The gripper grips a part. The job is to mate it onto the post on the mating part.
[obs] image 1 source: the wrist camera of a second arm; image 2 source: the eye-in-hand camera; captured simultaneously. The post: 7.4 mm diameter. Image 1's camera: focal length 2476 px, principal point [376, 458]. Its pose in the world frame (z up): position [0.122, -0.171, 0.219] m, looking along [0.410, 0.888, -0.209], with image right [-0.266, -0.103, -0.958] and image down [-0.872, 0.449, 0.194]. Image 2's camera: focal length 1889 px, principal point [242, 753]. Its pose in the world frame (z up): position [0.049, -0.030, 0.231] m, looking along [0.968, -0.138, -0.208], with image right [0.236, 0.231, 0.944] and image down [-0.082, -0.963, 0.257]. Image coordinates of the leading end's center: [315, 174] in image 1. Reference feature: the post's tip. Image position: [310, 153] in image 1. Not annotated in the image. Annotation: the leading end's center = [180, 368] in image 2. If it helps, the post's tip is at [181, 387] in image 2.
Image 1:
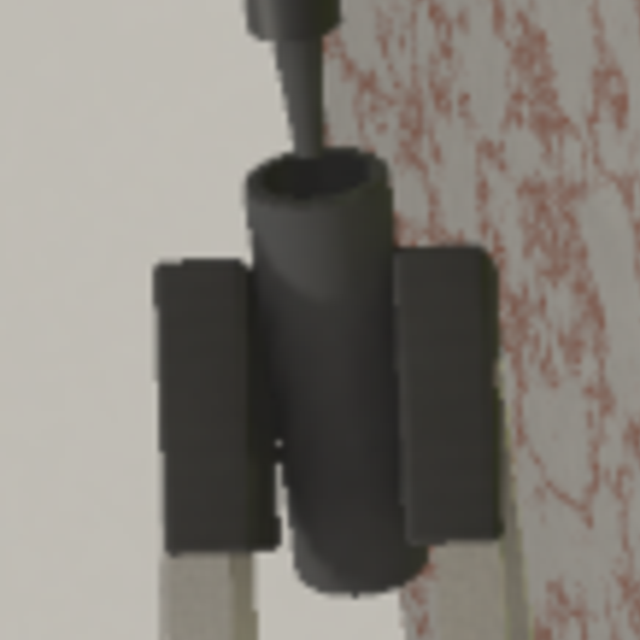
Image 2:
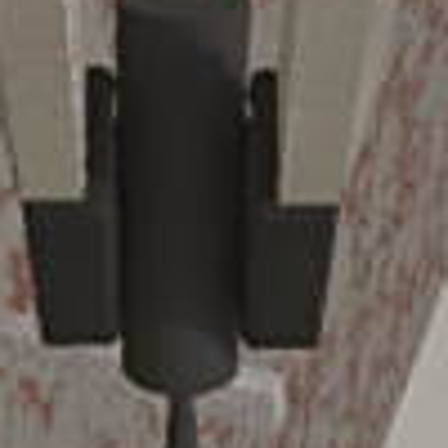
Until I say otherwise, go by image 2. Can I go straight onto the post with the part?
Yes. It's lined up and straight, so slide it straight on.
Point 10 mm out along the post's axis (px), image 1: [325, 278]
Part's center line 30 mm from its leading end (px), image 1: [358, 526]
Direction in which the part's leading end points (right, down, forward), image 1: [-0.10, -0.86, -0.50]
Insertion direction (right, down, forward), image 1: [-0.10, -0.86, -0.50]
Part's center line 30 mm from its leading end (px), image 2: [181, 31]
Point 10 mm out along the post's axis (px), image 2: [182, 285]
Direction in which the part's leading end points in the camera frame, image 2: [-0.03, 0.75, 0.66]
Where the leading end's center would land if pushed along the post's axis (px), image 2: [180, 386]
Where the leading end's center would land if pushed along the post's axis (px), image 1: [313, 151]
